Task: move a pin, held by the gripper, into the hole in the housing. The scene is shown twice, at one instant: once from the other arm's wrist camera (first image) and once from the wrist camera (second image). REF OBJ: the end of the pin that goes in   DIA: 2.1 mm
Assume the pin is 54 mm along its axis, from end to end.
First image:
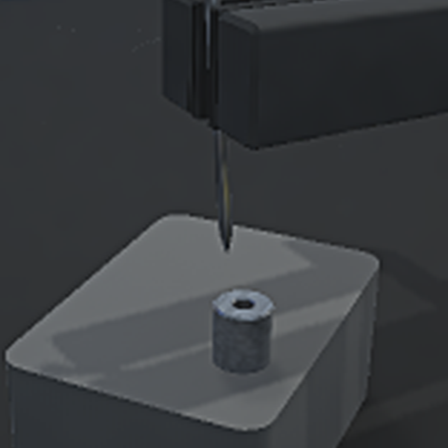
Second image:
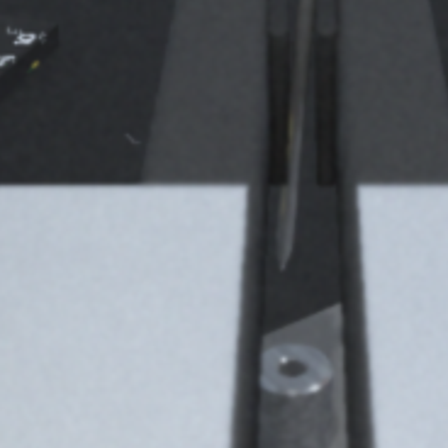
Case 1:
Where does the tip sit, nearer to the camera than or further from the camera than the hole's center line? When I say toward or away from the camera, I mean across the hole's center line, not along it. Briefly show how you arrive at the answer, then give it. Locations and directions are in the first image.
The first image: tip at (226, 252), hole at (243, 303)
The second image: tip at (281, 270), hole at (292, 366)
Let g be the gap along the axis, d the offset away from the first image's camera, and s the offset to the right in the first image
s ≈ -2.9 mm
In the first image it looks 7.8 mm out along the axis: 0.87 g + 0.49 d = 7.8
In the second image it looks -1.3 mm across the axis (right is positive): 0.84 d - 0.54 s = -1.3
Solving: g = 10.9 mm, d = -3.4 mm
So: nearer
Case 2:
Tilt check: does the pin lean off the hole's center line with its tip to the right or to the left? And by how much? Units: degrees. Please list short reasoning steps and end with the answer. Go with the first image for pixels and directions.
Tip at (226, 252)
10 mm back along its center line: (223, 192)
If it were straight, that would be at (228, 194)
The difference has a component of 5.0 px to the left
At about 6.51 px/mm, that's 5.0 / 6.51 = 0.8 mm
Its tail end leans asin(0.8 / 10) = 5° that way, so its tip points to the right
So: right, 5°
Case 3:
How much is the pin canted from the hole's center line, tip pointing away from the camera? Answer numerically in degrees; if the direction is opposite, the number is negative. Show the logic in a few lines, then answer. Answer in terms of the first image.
Tip at (226, 252)
10 mm back along its center line: (223, 192)
If it were straight, that would be at (228, 194)
The difference has a component of 1.4 px further from the camera
At about 2.61 px/mm, that's 1.4 / 2.61 = 0.5 mm
Its tail end leans asin(0.5 / 10) = 3° that way, so its tip points nearer to the camera
So: -3
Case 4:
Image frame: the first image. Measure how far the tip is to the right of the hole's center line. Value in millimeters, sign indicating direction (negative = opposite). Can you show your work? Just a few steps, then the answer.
Tip at (226, 252), hole at (243, 303)
Gap along the axis ≈ 10.8 mm
Pushed straight in, it lands at (225, 313)
Its miss has a component of 17.9 px to the left
Scale that way ≈ 6.13 px/mm
Offset = 17.9 / 6.13 = 2.9 mm
So: -2.9
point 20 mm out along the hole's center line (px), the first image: (247, 190)
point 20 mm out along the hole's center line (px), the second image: (291, 223)
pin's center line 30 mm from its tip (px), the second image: (303, 43)
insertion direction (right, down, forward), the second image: [0.00, 0.94, 0.35]
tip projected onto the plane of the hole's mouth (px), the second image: (282, 345)
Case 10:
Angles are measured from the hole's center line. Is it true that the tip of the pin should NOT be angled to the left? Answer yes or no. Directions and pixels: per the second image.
yes
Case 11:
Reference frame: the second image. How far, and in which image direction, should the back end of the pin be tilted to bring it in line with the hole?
5° to the left
